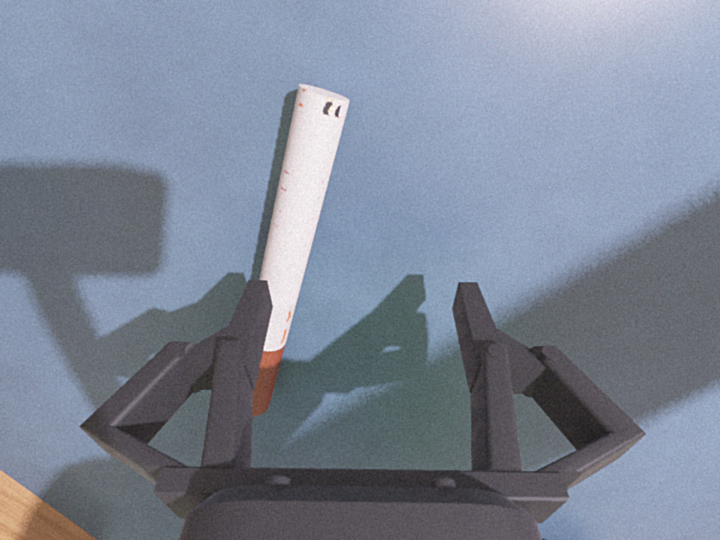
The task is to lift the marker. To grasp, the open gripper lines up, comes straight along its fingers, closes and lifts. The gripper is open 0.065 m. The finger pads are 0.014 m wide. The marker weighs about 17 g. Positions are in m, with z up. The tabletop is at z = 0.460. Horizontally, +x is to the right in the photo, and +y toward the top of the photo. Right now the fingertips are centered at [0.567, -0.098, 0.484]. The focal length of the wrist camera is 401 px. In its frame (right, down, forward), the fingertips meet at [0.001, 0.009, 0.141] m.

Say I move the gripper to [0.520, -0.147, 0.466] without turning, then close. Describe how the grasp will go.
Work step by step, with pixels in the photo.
Open fingertips: [185, 363] and [329, 365]
Their height above the table: 0.006 m
Way in: clear.
The fingers overlap it by 0.012 m from their tips.
Width at the pads: 0.020 m
Once gripped, the pads press on it head-on.
Weight: about 17 g
Center of mass: [280, 280]
The pads can hold that.
Answer: It's held firmly, and lifts cleanly.

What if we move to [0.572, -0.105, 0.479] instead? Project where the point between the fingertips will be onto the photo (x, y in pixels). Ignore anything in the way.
[376, 304]
